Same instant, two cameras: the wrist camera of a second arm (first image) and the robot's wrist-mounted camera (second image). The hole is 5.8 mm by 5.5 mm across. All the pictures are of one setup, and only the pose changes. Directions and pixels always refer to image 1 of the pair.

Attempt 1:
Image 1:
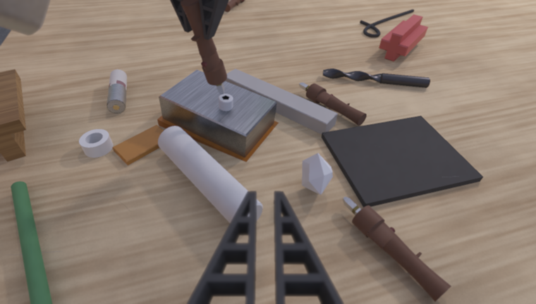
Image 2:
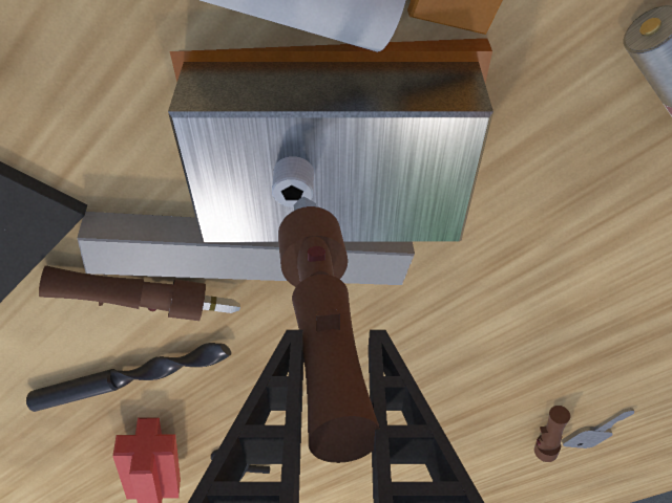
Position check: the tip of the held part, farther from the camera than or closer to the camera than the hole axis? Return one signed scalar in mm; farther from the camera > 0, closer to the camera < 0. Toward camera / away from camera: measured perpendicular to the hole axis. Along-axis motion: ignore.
2
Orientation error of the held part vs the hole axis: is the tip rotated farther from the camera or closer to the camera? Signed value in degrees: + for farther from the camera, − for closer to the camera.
7
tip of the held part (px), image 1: (222,93)
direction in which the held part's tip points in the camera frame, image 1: [0.14, 0.59, 0.79]

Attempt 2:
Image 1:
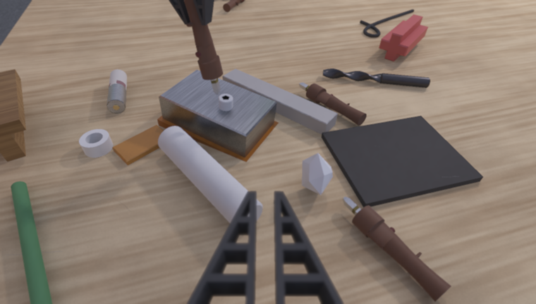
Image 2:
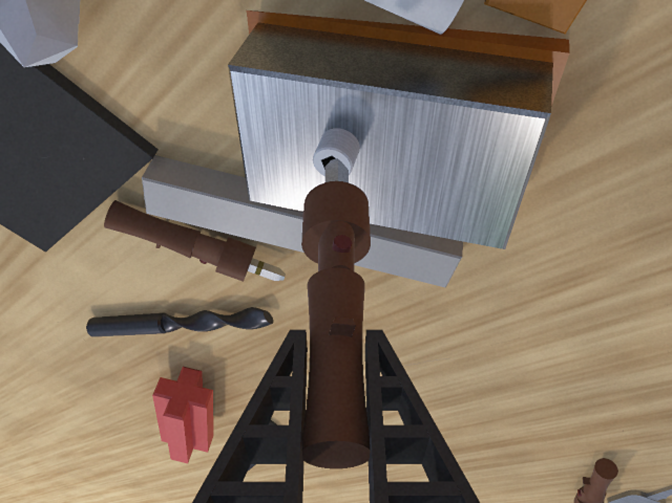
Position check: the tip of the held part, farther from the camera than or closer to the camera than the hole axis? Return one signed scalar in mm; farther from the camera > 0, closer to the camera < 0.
-4
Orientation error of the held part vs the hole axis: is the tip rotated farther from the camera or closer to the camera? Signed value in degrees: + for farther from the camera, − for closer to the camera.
-9
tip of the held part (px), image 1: (217,93)
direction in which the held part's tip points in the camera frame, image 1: [0.14, 0.78, 0.62]

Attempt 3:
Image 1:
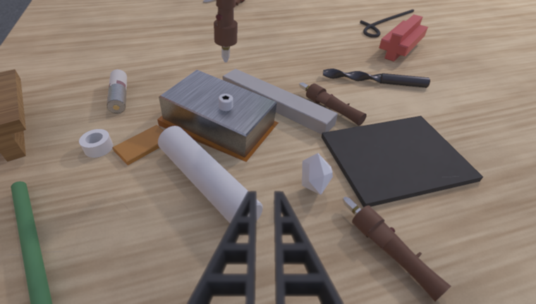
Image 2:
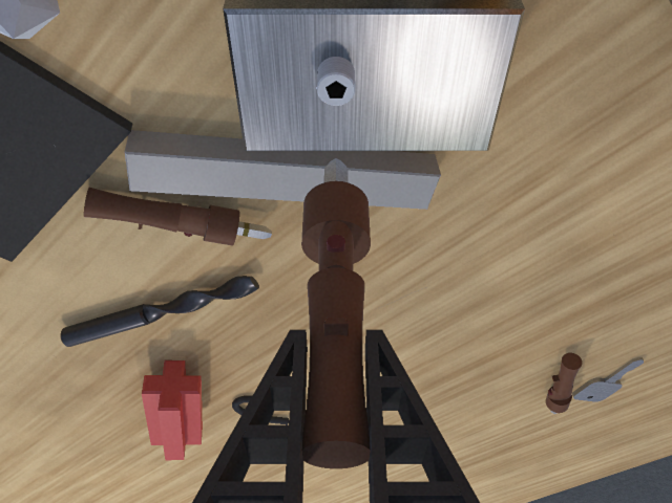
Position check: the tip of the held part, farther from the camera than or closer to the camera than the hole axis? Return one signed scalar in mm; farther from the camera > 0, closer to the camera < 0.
0
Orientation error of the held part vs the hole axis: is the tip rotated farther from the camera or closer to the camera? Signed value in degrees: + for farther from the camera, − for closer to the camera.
0
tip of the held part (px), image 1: (225,61)
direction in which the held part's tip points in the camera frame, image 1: [-0.09, 0.70, 0.71]

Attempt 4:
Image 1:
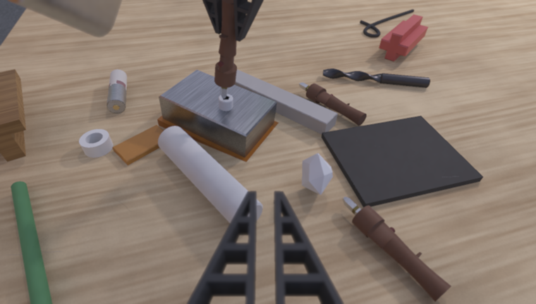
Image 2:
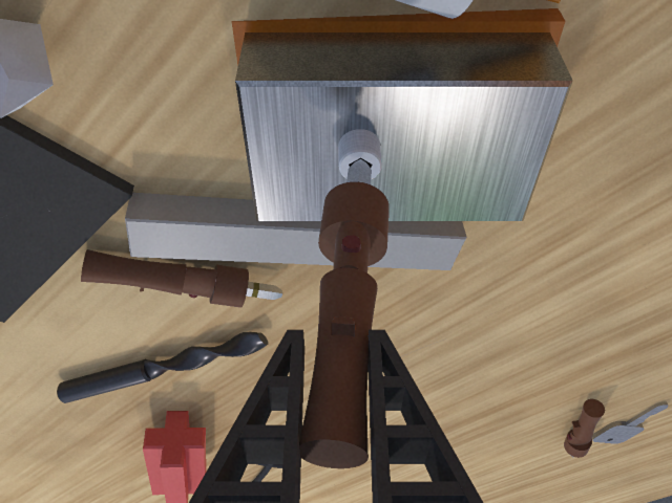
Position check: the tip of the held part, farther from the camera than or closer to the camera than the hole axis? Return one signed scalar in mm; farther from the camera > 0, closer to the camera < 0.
-3
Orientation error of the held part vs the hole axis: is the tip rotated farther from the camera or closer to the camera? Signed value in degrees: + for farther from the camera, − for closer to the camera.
3
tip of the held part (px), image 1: (223,97)
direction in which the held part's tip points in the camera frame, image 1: [-0.17, 0.66, 0.74]

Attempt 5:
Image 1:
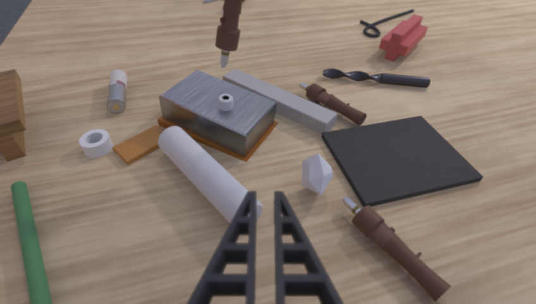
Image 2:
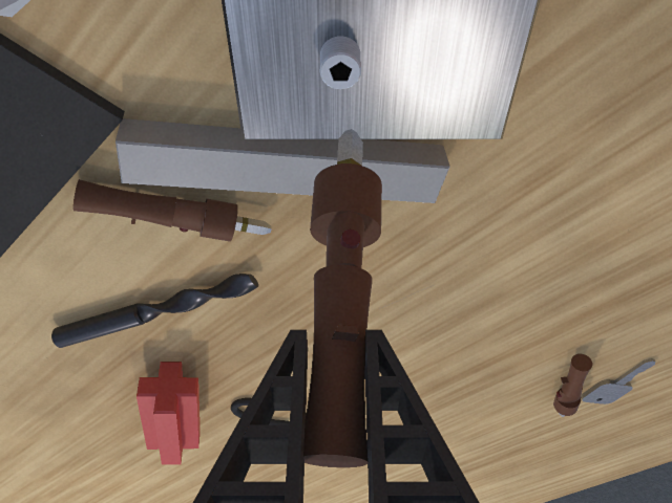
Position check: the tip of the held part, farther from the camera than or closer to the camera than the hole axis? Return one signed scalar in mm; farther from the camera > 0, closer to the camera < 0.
1
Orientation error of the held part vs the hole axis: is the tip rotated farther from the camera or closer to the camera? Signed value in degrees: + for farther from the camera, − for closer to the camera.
-7
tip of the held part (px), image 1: (223,67)
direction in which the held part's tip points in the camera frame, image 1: [-0.23, 0.78, 0.59]

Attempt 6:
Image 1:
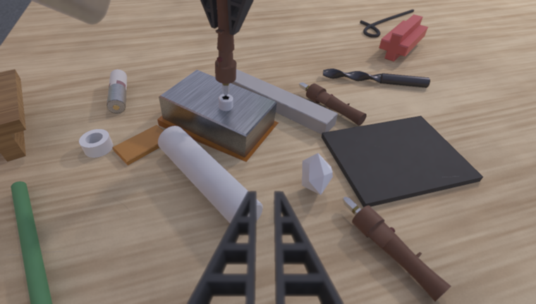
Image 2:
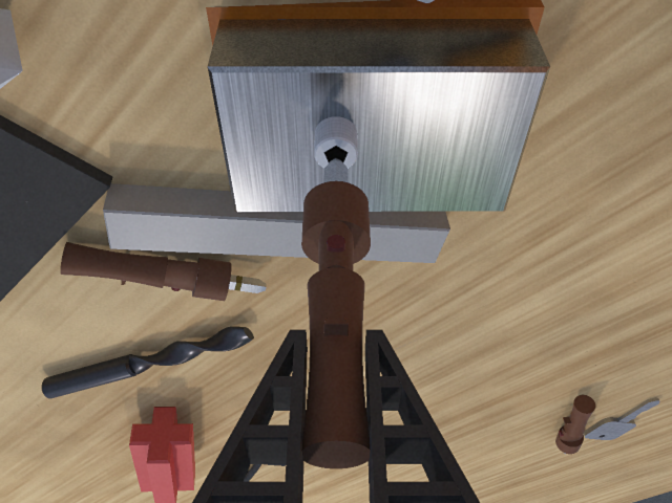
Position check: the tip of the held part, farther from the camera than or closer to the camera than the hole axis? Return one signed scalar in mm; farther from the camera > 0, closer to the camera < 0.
0
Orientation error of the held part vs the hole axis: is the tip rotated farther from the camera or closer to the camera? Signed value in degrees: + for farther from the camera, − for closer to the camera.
0
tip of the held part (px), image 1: (225,94)
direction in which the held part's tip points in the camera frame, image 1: [-0.09, 0.70, 0.71]
